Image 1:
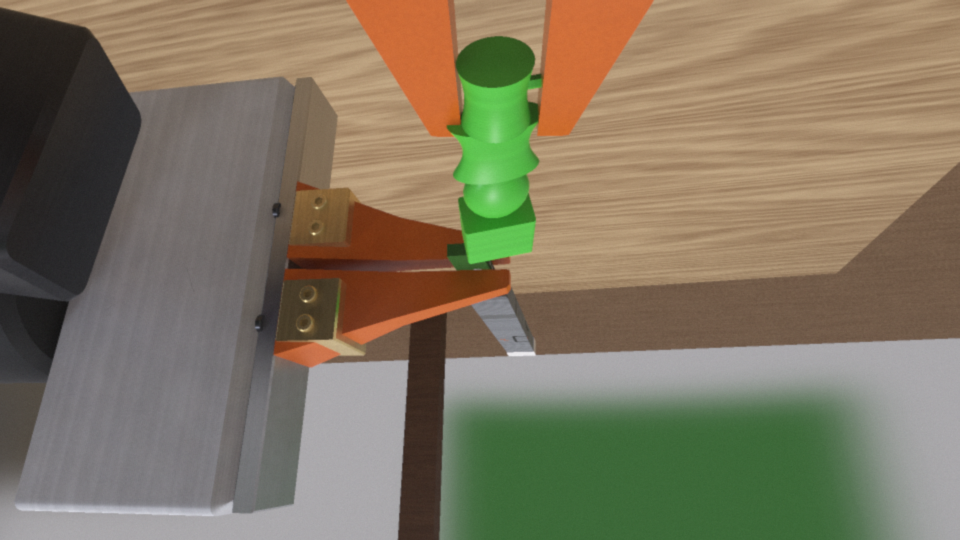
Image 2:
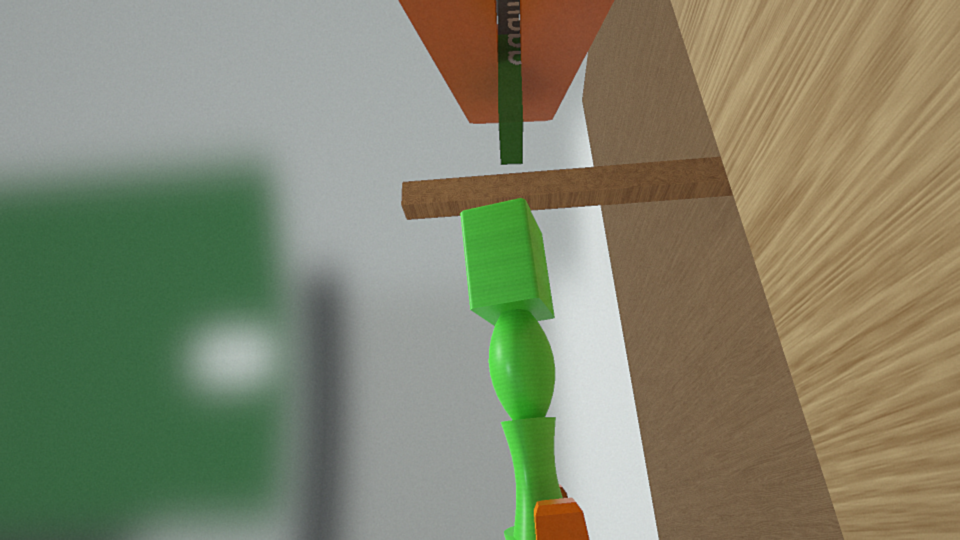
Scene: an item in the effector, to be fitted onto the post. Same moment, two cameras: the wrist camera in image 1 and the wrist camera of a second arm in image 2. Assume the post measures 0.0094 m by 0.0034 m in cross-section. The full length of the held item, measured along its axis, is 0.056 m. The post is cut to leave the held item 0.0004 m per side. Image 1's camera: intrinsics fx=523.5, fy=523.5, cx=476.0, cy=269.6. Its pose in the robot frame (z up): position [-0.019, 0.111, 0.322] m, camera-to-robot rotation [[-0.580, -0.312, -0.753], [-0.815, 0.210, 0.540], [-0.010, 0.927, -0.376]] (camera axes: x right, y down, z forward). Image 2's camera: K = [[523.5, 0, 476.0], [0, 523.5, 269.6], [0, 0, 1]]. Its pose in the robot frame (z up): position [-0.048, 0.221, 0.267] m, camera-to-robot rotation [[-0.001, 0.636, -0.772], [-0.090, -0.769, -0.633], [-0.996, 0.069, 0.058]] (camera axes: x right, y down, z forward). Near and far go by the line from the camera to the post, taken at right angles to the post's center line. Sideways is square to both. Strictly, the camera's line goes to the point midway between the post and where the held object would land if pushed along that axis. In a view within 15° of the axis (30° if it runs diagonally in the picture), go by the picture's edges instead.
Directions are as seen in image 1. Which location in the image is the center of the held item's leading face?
[496, 241]
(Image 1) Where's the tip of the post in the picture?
[464, 249]
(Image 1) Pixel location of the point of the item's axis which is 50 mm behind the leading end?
[495, 89]
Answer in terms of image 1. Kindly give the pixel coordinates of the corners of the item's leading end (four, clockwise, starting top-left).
[461, 230], [523, 218], [532, 252], [468, 264]
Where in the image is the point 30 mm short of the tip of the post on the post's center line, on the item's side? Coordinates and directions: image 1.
[433, 196]
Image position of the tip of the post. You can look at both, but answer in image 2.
[511, 144]
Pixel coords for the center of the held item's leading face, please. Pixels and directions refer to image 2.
[503, 222]
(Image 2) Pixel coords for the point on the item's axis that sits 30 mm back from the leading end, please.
[529, 422]
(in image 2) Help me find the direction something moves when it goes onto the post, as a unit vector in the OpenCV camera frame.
[0.01, -0.90, 0.44]
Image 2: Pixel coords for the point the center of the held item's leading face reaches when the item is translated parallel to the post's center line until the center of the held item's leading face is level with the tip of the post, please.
[503, 183]
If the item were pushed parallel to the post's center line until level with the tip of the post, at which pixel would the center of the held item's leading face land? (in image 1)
[501, 252]
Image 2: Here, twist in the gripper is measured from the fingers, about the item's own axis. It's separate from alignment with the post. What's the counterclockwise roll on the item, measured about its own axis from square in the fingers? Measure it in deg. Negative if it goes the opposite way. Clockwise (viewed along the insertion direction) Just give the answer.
12
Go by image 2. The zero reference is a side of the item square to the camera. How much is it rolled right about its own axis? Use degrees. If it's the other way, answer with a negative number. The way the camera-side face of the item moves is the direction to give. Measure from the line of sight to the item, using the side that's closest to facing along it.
-11
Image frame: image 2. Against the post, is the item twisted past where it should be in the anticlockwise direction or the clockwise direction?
anticlockwise
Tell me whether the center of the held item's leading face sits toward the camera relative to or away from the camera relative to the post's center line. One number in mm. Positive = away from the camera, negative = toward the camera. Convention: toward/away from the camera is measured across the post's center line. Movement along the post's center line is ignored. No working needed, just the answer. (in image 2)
10
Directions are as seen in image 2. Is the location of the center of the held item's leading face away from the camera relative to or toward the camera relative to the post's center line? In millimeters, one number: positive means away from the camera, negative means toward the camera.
10
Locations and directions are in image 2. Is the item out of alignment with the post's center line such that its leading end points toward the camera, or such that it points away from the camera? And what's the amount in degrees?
toward, 9°
